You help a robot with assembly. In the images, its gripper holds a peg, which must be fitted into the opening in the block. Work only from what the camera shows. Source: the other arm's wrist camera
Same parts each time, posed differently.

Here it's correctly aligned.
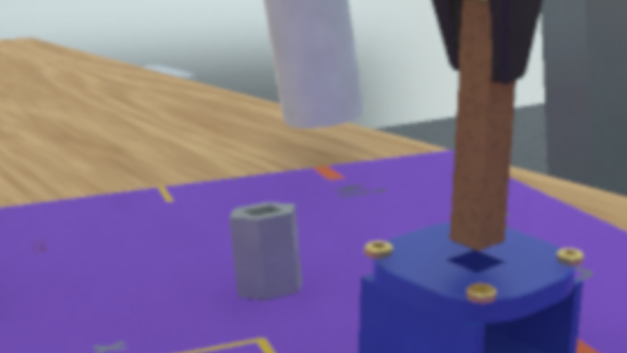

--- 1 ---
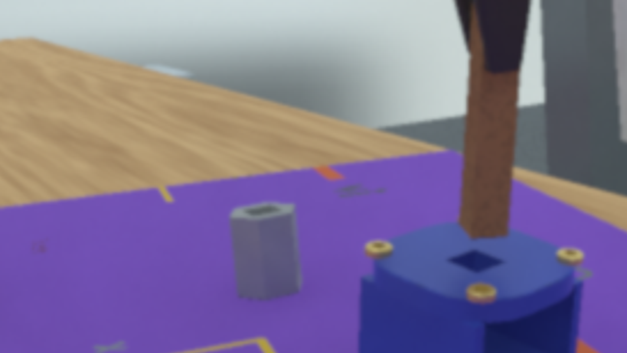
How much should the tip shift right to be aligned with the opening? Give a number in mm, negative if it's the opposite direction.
-1.2
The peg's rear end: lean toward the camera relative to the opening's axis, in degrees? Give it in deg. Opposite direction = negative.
0
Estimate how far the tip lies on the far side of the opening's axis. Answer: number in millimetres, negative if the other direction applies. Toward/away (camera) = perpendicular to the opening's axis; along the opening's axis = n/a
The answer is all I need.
1.4
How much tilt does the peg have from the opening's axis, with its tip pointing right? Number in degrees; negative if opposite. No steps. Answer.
0
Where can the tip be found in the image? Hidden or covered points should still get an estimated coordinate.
(483, 231)
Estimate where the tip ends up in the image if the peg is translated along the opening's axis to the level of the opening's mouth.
(481, 259)
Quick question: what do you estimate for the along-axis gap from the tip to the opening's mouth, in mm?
6.9

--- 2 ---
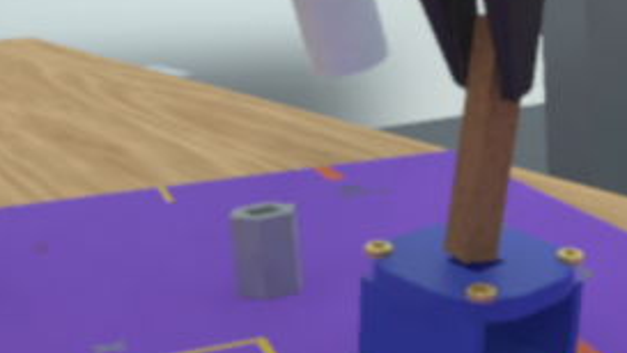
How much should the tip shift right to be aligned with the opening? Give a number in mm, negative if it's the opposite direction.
1.5
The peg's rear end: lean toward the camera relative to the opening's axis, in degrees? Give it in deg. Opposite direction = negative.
-4
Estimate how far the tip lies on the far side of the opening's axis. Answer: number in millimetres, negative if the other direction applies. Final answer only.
1.4
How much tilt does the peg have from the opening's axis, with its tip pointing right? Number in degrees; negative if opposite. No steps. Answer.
-5
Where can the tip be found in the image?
(469, 256)
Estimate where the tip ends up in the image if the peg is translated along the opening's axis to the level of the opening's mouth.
(469, 258)
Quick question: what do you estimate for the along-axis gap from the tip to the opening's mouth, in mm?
0.6

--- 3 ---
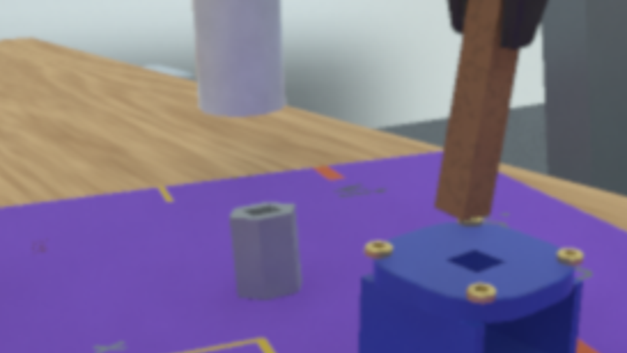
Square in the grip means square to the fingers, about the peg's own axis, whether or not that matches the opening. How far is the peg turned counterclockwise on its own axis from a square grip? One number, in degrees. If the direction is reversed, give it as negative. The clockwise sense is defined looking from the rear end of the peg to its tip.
-7
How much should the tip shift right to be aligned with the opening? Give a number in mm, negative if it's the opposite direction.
3.8
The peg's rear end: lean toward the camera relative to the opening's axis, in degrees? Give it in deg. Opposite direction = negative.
-3
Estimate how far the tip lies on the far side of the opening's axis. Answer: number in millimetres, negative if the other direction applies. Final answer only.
-4.5
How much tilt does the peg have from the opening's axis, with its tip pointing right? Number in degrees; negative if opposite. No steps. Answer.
-6
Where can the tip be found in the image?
(462, 212)
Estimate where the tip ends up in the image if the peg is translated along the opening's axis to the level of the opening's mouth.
(458, 267)
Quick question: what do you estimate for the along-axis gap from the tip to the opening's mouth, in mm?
13.5

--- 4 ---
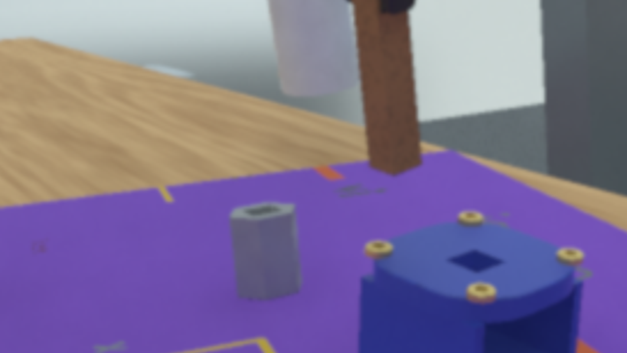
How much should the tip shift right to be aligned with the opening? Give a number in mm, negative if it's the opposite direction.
20.0
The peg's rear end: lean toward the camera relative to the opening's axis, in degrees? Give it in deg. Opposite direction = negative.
4
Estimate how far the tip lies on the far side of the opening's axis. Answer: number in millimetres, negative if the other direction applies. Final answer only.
19.7
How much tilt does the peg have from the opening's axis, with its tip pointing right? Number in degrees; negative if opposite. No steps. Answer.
7
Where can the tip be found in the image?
(396, 167)
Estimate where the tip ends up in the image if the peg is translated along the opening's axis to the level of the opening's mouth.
(393, 226)
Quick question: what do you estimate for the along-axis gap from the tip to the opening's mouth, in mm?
15.5

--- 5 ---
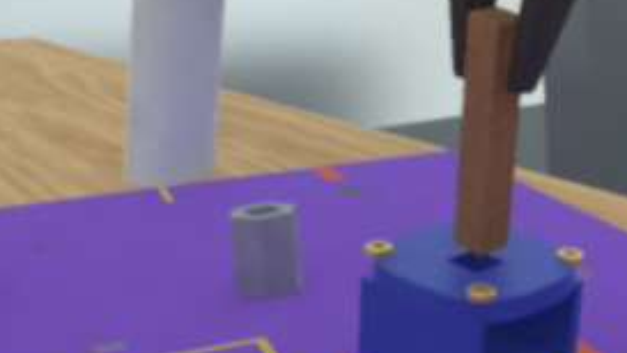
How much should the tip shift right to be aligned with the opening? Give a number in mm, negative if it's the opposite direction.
-0.8
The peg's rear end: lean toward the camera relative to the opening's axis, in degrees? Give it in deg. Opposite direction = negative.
6
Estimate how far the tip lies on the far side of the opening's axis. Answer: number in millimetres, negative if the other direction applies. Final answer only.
4.2
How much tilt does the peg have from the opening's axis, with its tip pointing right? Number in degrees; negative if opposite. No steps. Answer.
-1
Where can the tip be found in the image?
(480, 244)
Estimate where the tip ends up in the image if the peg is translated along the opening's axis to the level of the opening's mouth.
(479, 254)
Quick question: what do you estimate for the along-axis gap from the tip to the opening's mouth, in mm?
2.4

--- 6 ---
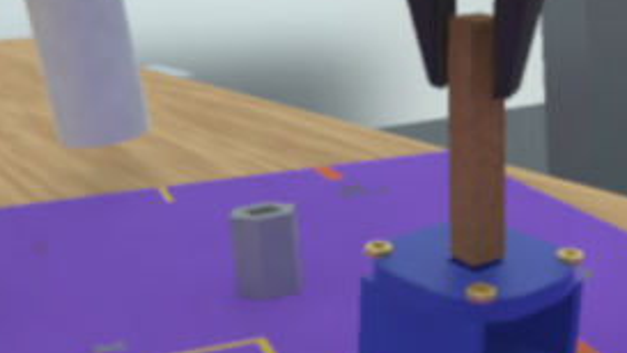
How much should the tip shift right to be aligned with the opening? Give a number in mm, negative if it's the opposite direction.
-0.3
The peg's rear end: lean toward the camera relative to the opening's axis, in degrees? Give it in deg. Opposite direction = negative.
-1
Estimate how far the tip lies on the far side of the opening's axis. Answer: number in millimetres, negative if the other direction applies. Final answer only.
0.4
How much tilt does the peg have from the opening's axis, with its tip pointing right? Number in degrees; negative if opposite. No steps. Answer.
4
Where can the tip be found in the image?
(477, 257)
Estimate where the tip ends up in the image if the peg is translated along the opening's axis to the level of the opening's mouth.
(477, 260)
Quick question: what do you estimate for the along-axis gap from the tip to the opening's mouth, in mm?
0.8

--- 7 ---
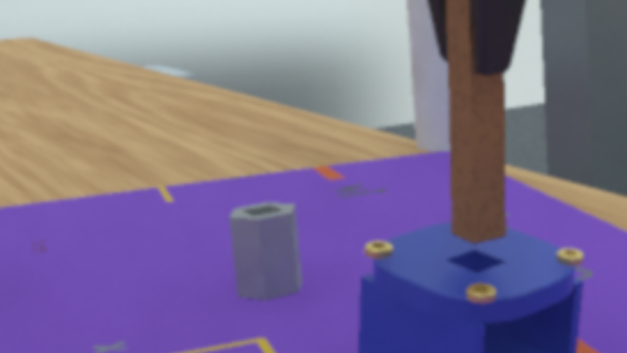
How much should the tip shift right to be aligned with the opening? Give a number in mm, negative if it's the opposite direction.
-0.3
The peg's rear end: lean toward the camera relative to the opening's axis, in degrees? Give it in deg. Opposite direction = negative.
-3
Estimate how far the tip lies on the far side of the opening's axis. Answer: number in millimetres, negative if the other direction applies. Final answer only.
2.0
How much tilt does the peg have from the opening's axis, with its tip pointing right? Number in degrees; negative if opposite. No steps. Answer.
4
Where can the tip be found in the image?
(478, 236)
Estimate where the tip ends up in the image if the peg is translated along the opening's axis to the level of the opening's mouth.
(477, 257)
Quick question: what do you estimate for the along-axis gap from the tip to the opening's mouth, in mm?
5.4
